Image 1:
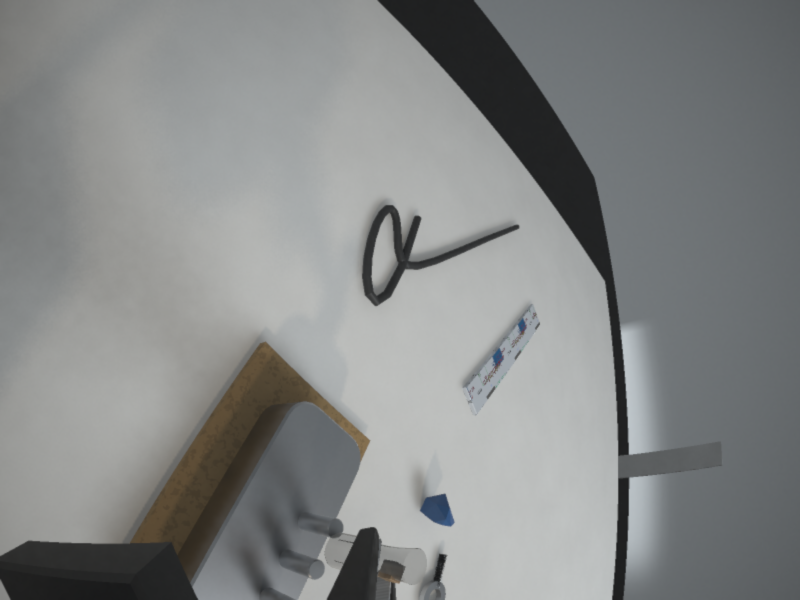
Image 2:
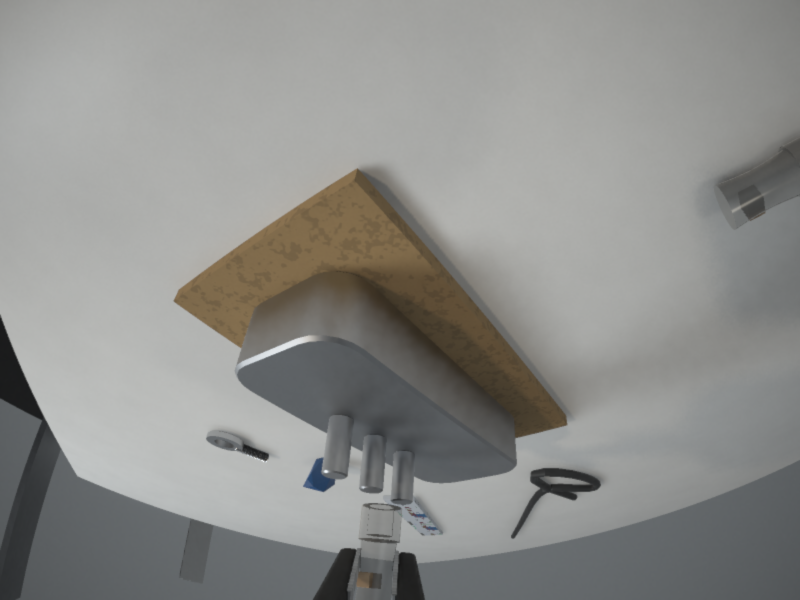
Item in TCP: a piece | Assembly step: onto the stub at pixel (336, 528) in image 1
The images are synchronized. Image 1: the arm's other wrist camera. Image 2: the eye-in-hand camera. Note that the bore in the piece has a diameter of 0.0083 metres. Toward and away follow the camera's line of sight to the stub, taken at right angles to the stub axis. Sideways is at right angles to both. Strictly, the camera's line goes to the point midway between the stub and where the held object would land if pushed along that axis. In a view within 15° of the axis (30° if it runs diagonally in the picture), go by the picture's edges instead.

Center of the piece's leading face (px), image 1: (338, 550)
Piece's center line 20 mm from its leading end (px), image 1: (381, 560)
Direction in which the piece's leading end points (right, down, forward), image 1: [-0.77, 0.23, 0.59]
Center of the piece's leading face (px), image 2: (382, 507)
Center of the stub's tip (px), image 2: (401, 502)
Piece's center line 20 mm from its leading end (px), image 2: (376, 564)
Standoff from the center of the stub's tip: 3.0 mm
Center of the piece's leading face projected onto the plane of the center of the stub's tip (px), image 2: (382, 498)
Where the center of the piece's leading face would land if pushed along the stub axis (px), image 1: (333, 549)
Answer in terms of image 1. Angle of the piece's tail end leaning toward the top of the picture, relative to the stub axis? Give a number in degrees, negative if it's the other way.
1
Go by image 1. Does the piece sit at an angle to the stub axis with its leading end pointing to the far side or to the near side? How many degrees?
2 deg to the near side
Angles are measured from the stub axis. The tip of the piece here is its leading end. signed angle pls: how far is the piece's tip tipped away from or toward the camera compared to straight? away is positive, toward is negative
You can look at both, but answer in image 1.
-2°
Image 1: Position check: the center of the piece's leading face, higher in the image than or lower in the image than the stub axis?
Lower
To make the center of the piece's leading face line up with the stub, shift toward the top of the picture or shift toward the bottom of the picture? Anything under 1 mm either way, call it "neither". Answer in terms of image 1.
Up
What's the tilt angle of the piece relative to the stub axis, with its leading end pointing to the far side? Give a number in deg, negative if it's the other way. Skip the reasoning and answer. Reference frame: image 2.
-2
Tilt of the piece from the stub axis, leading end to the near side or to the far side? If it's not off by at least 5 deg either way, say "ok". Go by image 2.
ok
